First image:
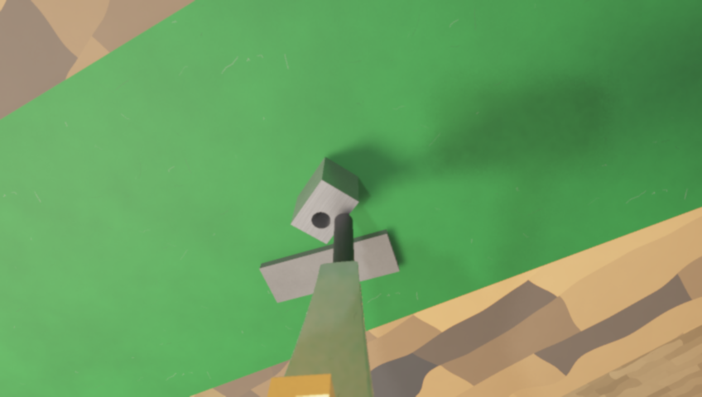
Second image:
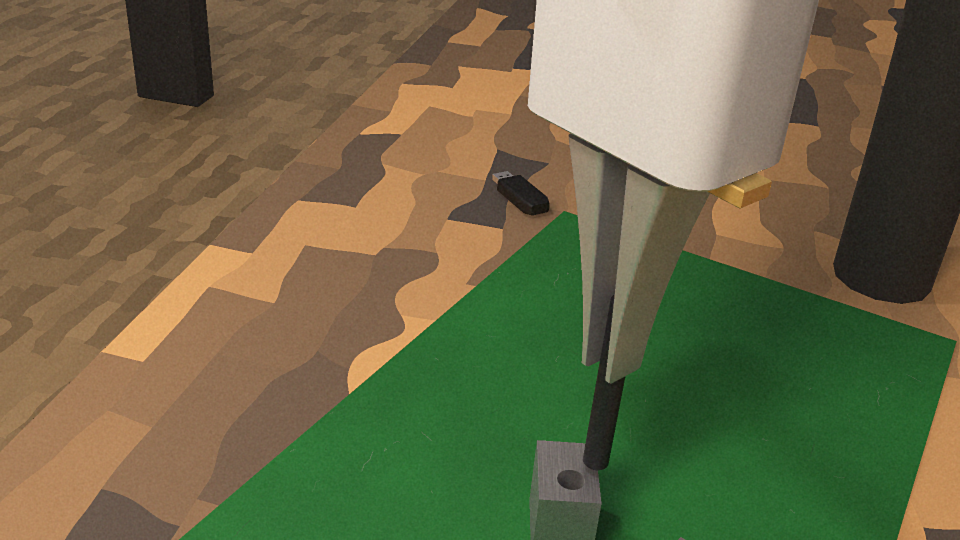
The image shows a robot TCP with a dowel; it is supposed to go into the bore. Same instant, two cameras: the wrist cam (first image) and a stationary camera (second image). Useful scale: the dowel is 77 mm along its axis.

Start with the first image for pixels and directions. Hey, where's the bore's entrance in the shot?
[321, 220]
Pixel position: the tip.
[343, 220]
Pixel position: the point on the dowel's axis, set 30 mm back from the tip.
[343, 252]
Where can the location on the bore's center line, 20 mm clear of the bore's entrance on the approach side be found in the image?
[318, 240]
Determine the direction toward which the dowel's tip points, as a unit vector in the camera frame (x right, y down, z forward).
[-0.02, -0.46, 0.89]
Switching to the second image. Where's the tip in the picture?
[595, 462]
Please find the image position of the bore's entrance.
[571, 479]
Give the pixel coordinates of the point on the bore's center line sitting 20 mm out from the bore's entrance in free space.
[577, 440]
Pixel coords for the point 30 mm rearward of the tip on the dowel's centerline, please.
[606, 402]
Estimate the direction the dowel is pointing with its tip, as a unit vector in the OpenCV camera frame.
[-0.08, 0.85, 0.51]
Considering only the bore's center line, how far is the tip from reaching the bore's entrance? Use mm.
2.4 mm
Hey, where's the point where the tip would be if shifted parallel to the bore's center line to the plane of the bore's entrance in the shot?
[594, 466]
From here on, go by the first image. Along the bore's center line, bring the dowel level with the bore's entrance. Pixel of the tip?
[343, 218]
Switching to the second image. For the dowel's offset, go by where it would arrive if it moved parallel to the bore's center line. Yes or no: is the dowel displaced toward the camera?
No
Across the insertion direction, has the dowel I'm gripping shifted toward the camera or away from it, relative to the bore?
It has shifted away from the camera.
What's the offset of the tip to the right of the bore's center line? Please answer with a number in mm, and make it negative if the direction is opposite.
8.2
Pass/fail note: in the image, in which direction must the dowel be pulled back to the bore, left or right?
Left
